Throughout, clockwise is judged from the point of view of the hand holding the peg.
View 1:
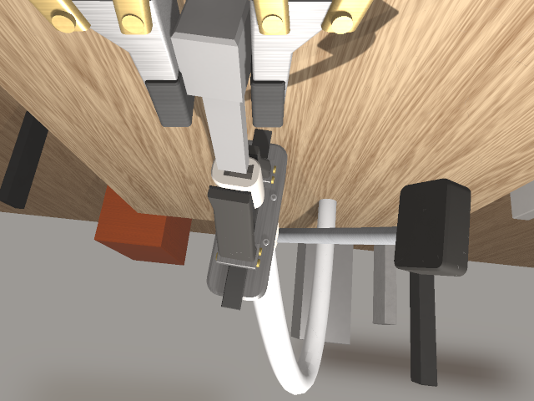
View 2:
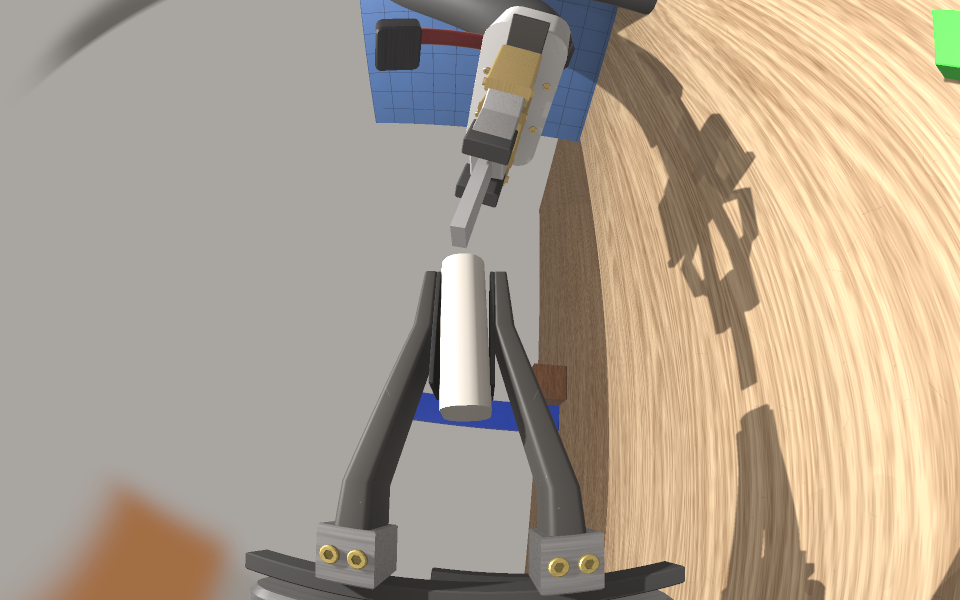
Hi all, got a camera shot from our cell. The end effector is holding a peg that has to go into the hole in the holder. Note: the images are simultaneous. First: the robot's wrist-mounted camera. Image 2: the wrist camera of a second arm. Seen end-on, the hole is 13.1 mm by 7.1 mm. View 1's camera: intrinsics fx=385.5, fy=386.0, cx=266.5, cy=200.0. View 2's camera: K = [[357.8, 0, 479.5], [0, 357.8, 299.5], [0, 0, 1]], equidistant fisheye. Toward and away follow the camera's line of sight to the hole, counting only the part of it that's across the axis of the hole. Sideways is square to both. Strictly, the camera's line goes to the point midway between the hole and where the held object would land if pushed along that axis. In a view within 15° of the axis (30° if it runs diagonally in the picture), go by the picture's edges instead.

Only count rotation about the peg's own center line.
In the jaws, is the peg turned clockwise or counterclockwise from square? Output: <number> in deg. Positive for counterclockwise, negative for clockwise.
-10
